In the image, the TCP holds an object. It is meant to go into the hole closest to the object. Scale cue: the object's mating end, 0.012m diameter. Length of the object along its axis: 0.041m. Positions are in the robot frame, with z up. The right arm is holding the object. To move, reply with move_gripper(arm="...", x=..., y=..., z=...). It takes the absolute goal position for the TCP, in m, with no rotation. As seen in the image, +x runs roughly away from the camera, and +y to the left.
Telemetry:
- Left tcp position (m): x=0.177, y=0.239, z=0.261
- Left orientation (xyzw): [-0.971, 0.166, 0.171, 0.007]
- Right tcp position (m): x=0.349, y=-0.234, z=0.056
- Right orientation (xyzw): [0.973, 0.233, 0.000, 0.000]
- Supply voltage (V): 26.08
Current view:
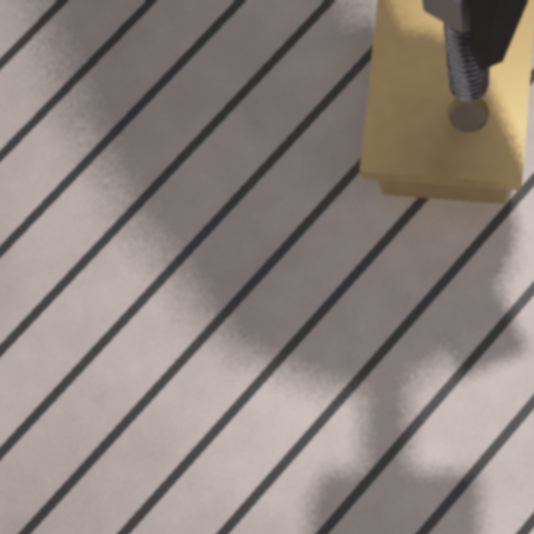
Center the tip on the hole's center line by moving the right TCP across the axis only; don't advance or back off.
move_gripper(arm="right", x=0.345, y=-0.234, z=0.056)
